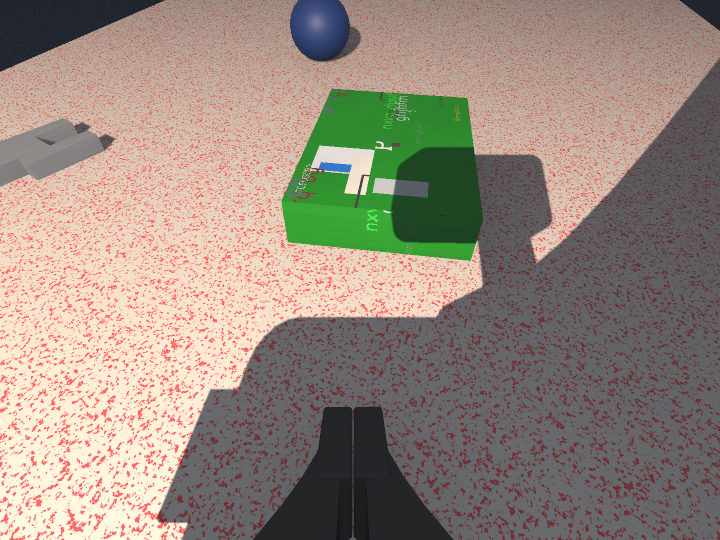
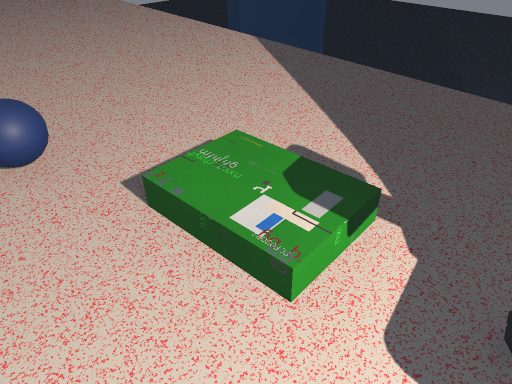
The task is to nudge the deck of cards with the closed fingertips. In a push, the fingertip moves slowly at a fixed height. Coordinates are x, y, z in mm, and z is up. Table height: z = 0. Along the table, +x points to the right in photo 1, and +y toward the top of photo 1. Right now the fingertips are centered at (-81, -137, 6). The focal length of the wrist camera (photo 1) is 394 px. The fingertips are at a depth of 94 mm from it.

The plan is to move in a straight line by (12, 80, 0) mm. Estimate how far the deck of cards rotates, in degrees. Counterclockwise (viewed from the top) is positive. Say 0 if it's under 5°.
0

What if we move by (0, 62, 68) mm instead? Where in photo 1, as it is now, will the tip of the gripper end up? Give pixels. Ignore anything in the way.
(356, 35)
